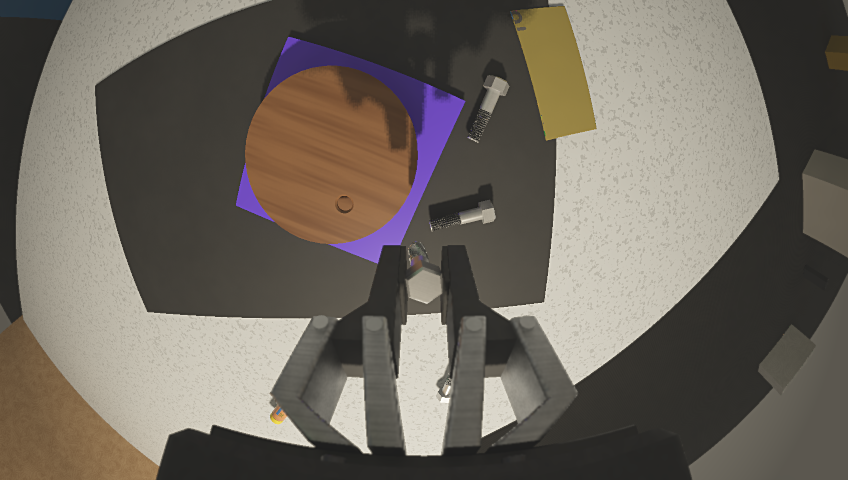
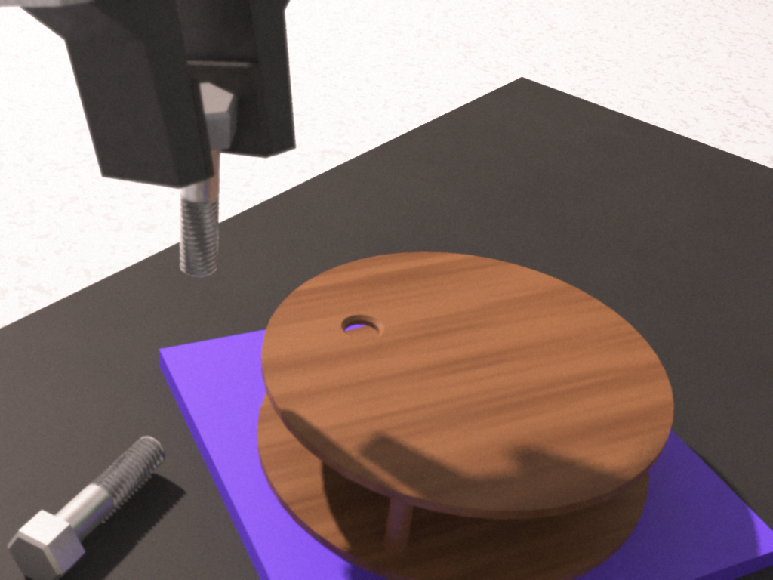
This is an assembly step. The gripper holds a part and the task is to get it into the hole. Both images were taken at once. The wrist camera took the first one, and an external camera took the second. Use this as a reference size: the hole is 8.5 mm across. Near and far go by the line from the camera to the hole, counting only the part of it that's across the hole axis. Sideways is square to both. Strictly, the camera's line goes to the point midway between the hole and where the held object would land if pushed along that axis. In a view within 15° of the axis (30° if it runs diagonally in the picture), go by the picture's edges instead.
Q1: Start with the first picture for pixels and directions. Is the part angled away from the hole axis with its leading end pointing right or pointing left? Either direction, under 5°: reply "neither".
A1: neither
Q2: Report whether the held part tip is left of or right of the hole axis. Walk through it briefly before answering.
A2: Leading end at [416, 249], hole at [344, 204]
Gap along the axis ≈ 25.1 mm
Pushed straight in, it lands at [416, 231]
Its miss has a component of 77.4 px right
Scale that way ≈ 1.88 px/mm
Offset = 77.4 / 1.88 = 41.2 mm
So: Right
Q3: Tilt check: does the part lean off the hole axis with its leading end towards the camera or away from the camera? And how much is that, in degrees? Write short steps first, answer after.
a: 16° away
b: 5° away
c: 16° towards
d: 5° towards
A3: Leading end at [416, 249]
30 mm back along its center line: [422, 275]
If it were straight, that would be at [417, 280]
The difference has a component of 6.7 px towards the camera
At about 2.41 px/mm, that's 6.7 / 2.41 = 2.8 mm
Its rear end leans asin(2.8 / 30) = 5° that way, so its leading end points away from the camera
So: b
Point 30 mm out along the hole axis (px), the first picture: [329, 221]
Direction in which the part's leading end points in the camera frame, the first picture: [-0.09, -0.29, 0.95]
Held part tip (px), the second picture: [198, 266]
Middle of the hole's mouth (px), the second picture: [362, 327]
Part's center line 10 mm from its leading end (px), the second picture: [199, 228]
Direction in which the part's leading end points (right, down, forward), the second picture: [-0.12, 0.77, 0.63]
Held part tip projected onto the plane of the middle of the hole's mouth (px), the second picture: [197, 361]
